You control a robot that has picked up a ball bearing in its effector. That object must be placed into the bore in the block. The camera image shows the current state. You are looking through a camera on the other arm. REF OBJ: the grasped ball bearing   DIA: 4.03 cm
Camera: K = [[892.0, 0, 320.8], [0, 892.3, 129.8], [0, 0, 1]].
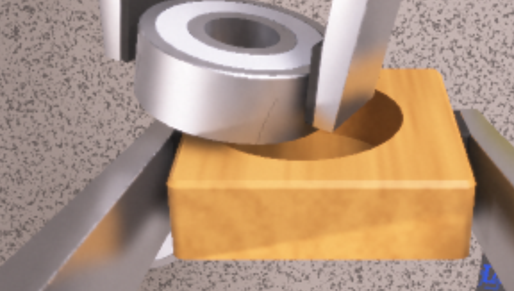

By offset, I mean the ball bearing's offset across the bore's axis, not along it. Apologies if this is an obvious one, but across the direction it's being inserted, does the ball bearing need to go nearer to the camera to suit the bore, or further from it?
nearer
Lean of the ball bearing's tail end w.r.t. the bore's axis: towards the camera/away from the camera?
Towards
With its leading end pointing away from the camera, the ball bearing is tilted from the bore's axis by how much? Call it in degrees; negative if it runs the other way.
2
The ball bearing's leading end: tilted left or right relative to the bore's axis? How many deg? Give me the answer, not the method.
10° left
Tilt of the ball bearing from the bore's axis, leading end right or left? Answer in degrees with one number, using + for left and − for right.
10
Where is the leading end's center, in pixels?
x=233, y=95
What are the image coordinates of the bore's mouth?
x=304, y=114
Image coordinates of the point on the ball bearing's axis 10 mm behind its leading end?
x=239, y=50
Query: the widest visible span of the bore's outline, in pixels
198
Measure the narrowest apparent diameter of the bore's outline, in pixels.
83
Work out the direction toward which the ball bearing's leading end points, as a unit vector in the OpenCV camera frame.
[-0.17, 0.87, 0.46]
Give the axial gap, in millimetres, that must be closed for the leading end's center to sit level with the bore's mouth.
4 mm
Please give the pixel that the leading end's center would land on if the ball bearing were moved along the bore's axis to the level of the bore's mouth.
x=234, y=111
